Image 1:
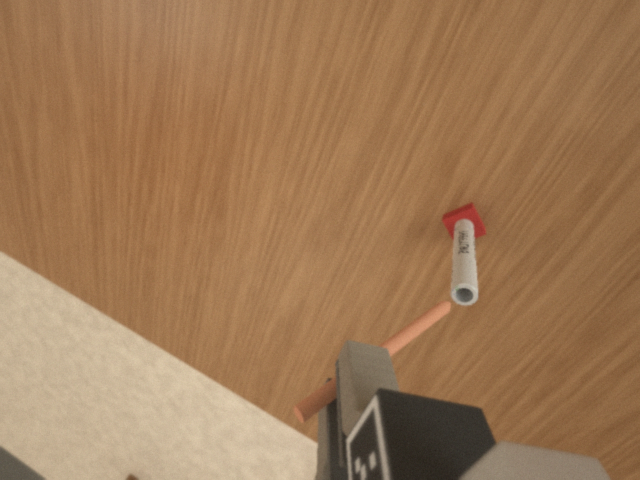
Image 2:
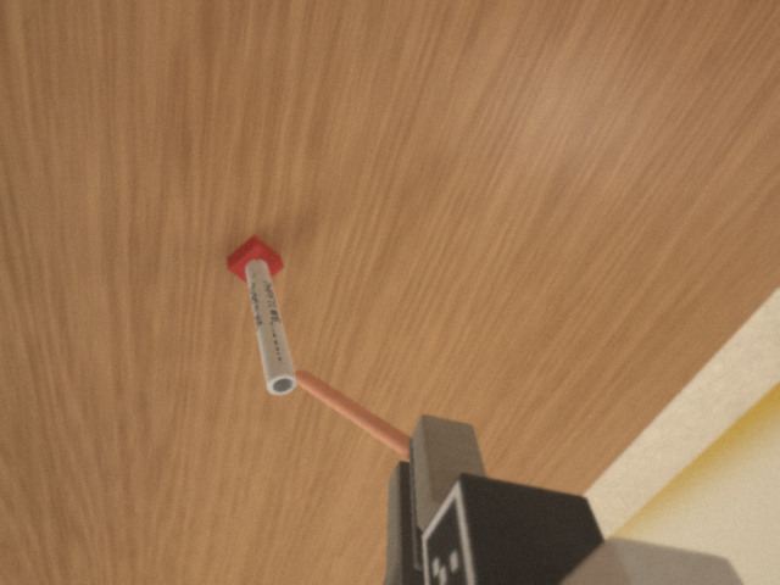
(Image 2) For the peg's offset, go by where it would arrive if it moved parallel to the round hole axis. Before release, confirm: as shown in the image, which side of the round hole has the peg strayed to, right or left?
Right

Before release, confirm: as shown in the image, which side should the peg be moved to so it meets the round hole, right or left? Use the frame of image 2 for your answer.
Left

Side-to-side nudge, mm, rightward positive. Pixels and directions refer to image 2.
-4.6 mm

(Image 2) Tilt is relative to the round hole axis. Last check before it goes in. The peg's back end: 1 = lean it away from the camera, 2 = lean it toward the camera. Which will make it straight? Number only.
1

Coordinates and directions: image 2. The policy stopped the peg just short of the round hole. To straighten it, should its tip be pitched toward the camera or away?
Its tip should be pitched toward the camera.

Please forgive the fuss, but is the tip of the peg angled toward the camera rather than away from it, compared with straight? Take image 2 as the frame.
No

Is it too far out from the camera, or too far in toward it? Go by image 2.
Too far in toward the camera, 4.4 mm.

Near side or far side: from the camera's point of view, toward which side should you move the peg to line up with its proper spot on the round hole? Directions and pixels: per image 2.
Far side

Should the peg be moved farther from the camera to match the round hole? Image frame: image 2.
Yes

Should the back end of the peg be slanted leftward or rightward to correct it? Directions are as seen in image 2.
It should be slanted leftward.
